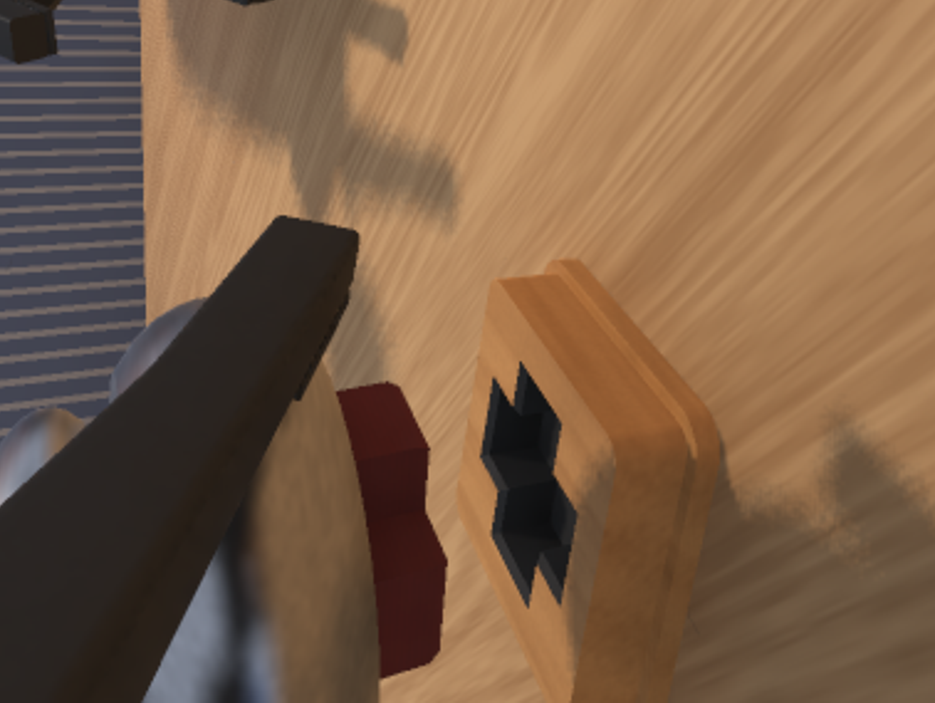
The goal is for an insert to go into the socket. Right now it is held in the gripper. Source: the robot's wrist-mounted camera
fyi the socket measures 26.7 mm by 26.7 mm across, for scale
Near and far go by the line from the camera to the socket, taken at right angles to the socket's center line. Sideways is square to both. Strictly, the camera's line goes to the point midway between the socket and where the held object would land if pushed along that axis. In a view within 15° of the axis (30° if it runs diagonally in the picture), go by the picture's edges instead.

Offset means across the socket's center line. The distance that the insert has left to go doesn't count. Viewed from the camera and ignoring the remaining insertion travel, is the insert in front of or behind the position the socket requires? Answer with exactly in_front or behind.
in_front
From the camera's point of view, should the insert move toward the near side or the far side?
Toward the far side.
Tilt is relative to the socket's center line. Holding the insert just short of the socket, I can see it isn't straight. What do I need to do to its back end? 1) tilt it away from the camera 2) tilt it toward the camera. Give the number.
2
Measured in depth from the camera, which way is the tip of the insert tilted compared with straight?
Toward the camera
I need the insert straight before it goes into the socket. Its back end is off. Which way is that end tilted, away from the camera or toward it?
Away from the camera.
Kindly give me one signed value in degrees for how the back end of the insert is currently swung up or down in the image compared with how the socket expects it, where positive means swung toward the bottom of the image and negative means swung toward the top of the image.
+2°
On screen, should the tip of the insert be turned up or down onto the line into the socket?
down
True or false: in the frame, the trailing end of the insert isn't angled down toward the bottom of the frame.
False
